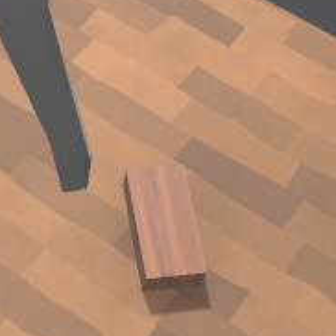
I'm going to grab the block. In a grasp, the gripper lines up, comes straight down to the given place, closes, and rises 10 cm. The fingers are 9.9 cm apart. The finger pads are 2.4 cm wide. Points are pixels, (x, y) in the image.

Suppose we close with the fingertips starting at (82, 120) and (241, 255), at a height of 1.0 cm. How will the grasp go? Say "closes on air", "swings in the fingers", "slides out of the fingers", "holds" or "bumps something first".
holds
